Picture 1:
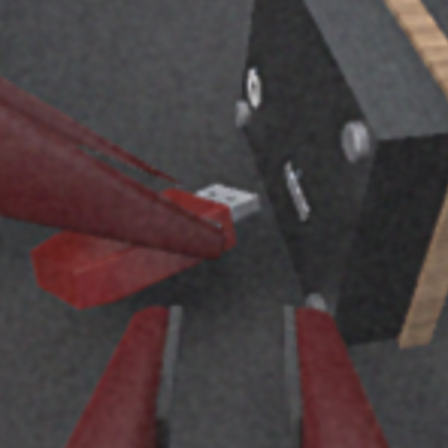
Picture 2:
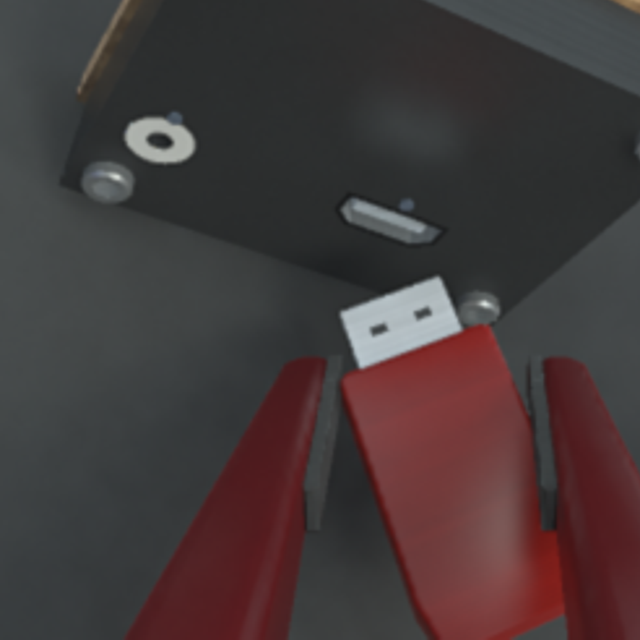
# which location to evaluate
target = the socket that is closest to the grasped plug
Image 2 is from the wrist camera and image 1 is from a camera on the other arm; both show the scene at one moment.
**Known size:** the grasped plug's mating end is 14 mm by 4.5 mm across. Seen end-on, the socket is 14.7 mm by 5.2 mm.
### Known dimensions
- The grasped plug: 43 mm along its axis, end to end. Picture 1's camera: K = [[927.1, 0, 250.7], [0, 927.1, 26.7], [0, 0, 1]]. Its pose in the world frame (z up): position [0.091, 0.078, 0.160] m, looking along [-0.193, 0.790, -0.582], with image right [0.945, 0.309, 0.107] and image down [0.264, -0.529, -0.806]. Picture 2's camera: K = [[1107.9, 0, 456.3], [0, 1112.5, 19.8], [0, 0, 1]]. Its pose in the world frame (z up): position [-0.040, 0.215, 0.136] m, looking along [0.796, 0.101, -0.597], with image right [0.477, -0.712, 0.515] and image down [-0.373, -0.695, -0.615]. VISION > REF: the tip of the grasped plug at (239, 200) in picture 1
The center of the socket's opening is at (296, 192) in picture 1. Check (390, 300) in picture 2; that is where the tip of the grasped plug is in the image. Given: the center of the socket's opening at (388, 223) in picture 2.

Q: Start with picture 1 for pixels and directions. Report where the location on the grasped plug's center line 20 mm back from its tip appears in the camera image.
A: (159, 234)
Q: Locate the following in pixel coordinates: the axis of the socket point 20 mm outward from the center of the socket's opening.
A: (204, 203)
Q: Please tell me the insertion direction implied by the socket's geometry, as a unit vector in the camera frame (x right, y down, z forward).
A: [0.96, -0.07, 0.27]
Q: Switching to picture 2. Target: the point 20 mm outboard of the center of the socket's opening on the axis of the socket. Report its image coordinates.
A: (379, 349)
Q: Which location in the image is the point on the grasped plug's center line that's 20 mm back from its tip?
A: (444, 440)
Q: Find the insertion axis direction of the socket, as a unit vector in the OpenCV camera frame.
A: [0.01, -0.69, 0.72]
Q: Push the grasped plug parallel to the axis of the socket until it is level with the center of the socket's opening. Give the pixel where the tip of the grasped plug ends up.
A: (395, 222)
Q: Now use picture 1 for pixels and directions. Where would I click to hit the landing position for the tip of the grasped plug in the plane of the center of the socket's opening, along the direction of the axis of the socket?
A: (297, 193)
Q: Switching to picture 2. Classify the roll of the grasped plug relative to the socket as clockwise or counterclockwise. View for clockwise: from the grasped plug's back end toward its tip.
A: counterclockwise
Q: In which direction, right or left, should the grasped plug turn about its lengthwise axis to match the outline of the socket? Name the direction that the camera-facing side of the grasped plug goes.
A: right
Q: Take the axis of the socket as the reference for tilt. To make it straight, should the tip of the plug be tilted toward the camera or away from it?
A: The tip should be tilted 6° away from the camera.
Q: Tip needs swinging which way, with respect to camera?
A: Away from the camera.
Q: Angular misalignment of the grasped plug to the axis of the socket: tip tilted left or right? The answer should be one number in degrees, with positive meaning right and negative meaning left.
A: -23
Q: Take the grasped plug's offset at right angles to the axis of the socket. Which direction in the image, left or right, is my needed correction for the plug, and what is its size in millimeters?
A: Left, 1.0 mm
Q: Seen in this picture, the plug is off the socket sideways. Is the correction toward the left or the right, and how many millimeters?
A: Toward the left, 1.0 mm
